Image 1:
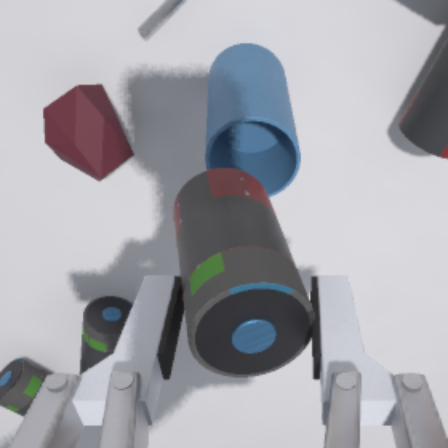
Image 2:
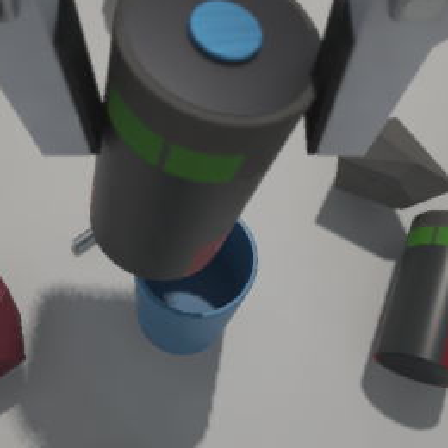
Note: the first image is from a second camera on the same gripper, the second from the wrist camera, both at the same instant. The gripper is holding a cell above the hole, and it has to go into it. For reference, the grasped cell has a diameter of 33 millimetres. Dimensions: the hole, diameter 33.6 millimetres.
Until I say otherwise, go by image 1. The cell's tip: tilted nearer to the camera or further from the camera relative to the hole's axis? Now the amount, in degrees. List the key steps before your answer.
Tip at (222, 211)
50 mm back along its center line: (246, 306)
If it were straight, that would be at (222, 321)
The difference has a component of 12.4 px nearer to the camera
At about 2.45 px/mm, that's 12.4 / 2.45 = 5.1 mm
Its rear end leans asin(5.1 / 50) = 6° that way, so its tip points further from the camera
Final answer: 6° further
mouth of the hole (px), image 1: (253, 161)
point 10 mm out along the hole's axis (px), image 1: (254, 176)
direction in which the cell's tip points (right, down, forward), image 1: [-0.23, -0.61, 0.76]
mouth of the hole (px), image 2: (196, 256)
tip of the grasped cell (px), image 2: (158, 217)
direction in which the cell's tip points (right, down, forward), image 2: [-0.23, 0.43, 0.87]
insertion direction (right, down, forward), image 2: [-0.09, 0.36, 0.93]
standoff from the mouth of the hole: 30.0 mm
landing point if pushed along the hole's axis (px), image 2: (156, 255)
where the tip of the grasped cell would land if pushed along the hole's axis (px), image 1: (222, 163)
